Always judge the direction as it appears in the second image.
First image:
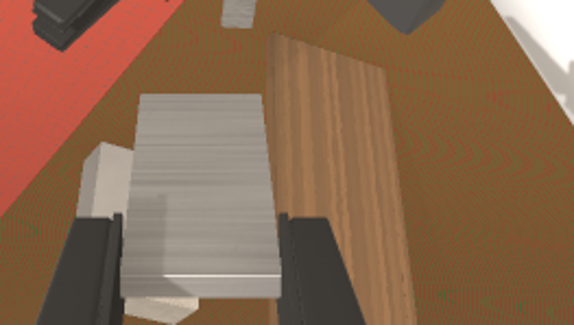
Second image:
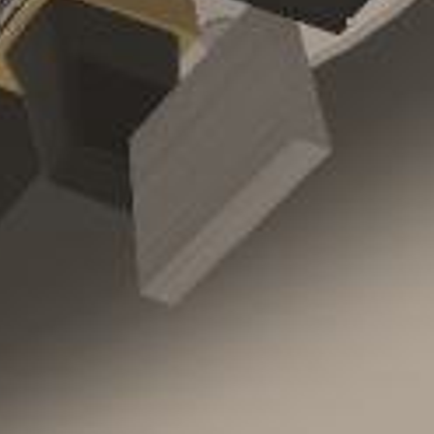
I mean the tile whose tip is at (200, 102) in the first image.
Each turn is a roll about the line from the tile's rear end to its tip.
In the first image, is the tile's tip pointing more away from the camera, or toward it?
Away
